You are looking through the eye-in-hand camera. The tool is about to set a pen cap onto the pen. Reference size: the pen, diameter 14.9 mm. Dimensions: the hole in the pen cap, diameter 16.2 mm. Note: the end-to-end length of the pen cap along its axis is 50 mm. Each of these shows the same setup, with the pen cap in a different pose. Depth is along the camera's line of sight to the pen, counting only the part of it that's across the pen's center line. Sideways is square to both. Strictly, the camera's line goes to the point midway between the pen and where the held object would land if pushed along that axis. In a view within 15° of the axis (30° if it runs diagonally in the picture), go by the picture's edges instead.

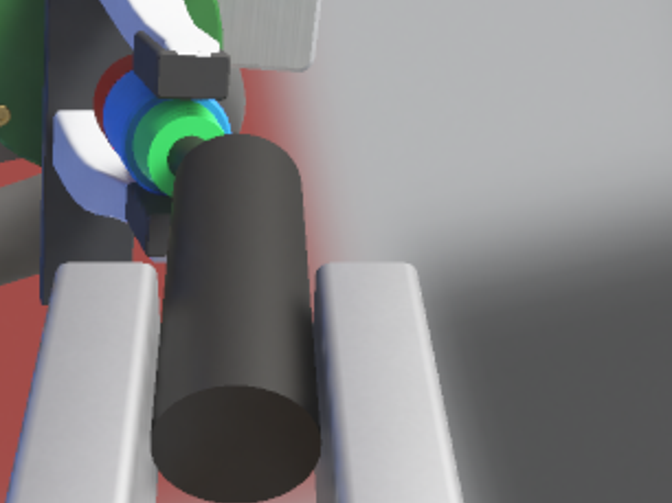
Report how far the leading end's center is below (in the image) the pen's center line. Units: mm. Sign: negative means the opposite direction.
-1.3

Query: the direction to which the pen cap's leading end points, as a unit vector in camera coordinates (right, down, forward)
[0.00, -0.63, 0.77]

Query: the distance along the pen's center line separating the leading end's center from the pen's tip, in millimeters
14.6 mm

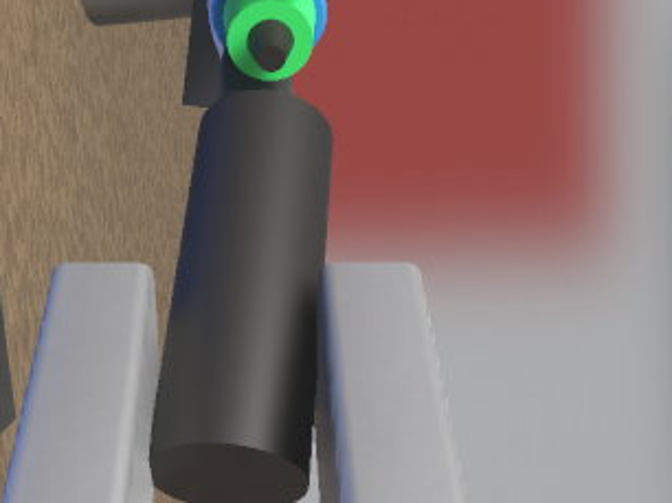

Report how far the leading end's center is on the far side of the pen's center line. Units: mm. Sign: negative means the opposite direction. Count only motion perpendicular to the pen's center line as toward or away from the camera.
-1.2

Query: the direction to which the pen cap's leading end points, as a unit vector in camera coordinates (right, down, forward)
[0.10, -0.84, 0.54]

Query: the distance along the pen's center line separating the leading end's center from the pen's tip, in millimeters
24.9 mm

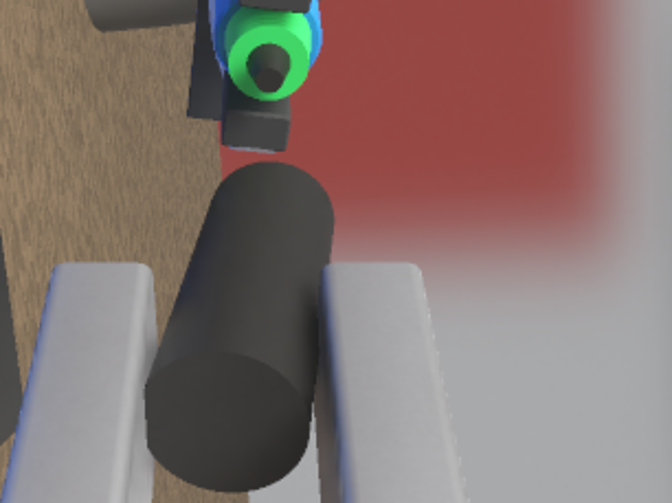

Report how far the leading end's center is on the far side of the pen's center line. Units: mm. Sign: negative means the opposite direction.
5.6

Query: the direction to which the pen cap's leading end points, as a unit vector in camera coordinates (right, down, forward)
[0.12, -0.50, 0.86]

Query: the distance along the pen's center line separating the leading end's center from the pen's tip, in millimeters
31.1 mm

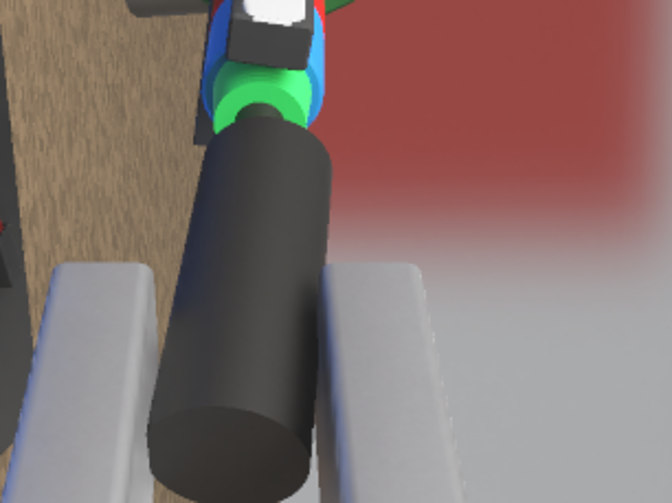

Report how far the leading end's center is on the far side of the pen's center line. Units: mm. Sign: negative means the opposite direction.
0.2

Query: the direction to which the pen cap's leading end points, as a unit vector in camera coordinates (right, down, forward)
[0.10, -0.71, 0.69]

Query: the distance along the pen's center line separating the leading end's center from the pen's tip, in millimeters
5.2 mm

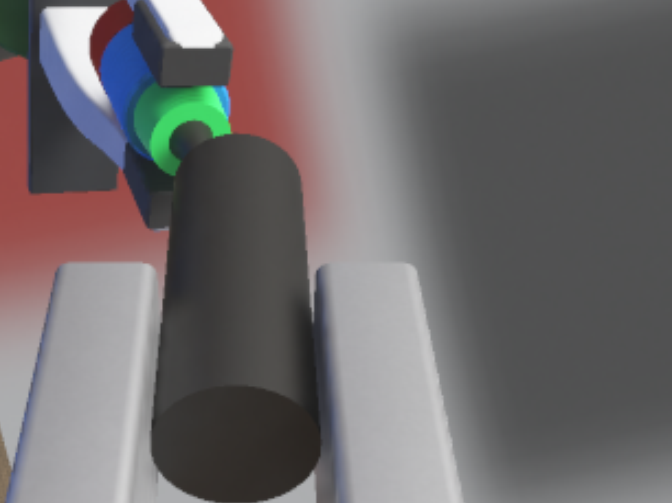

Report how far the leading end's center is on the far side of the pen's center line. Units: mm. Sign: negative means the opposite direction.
-5.2

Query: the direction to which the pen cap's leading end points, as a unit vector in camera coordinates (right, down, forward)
[0.00, -0.63, 0.77]

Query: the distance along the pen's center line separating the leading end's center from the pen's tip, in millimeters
19.0 mm

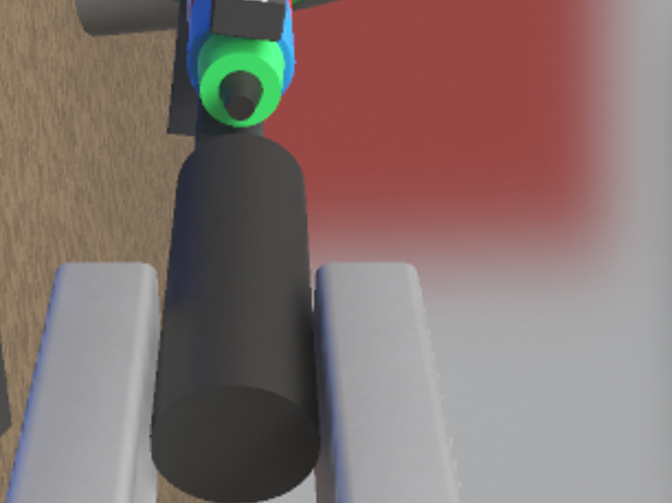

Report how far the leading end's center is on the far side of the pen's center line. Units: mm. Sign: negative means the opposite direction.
-2.7

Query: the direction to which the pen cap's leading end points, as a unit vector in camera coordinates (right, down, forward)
[0.01, -0.63, 0.77]

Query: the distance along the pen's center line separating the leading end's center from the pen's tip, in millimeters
27.6 mm

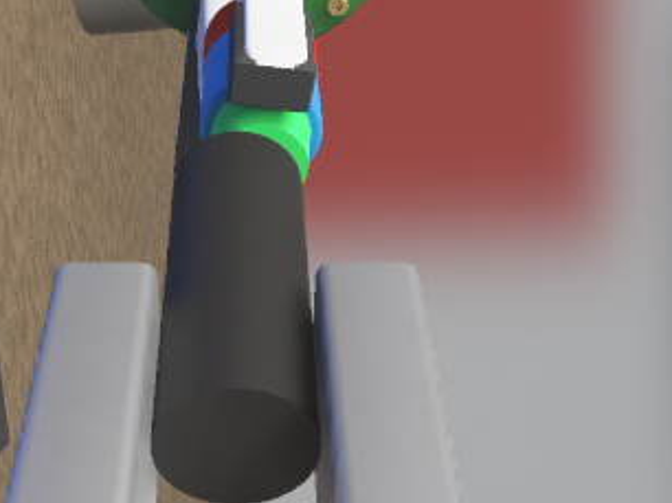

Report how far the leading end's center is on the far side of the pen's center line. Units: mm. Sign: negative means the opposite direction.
-1.1

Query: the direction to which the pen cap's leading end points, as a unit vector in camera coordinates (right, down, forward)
[0.00, -0.64, 0.76]

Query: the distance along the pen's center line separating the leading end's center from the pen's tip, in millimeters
0.8 mm

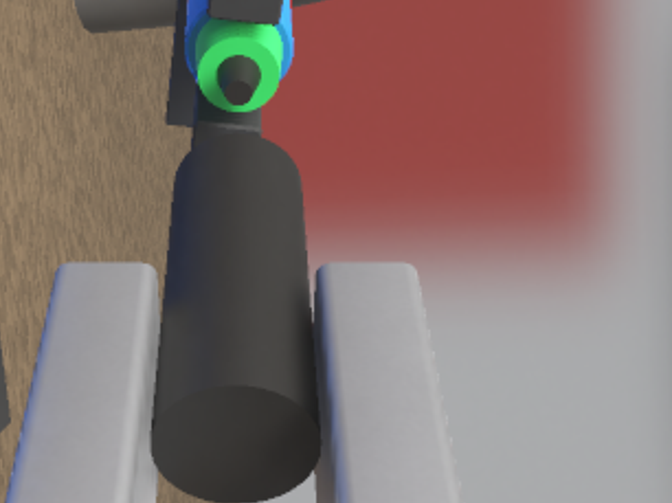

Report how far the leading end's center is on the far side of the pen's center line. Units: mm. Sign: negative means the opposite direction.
0.0

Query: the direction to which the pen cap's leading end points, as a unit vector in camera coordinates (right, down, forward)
[0.00, -0.63, 0.77]

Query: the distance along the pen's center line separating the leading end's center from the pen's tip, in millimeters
27.8 mm
